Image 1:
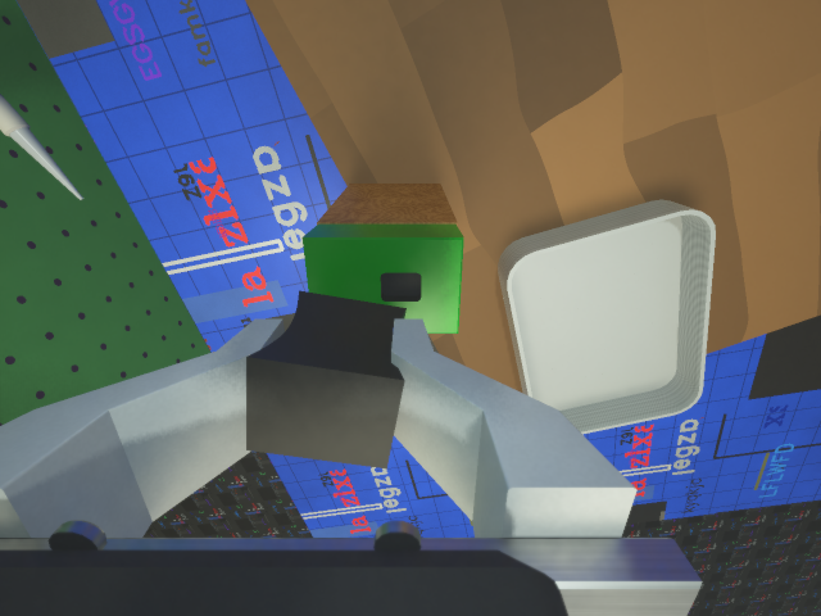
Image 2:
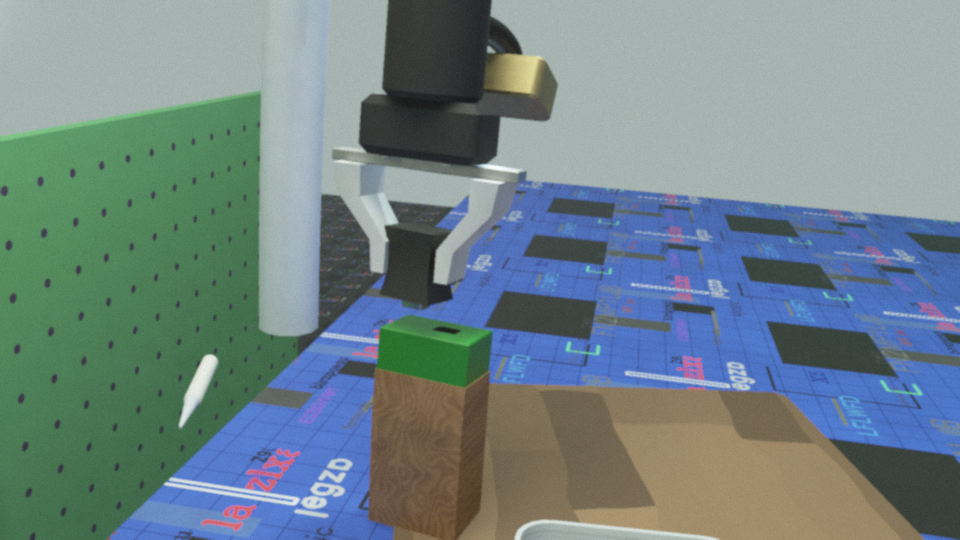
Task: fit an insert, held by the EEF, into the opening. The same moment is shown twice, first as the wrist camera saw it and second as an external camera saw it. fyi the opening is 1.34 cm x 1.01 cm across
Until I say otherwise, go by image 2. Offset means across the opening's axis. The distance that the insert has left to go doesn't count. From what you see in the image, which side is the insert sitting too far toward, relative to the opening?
The left

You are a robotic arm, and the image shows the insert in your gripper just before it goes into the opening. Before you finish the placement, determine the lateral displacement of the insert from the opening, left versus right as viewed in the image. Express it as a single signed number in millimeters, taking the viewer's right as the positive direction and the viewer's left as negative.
-17.6 mm

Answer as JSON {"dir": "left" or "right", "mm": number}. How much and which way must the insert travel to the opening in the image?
{"dir": "right", "mm": 17.6}

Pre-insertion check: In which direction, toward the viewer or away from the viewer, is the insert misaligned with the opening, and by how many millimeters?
Toward the viewer, 2.2 mm

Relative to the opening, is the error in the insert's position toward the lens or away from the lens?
Toward the lens
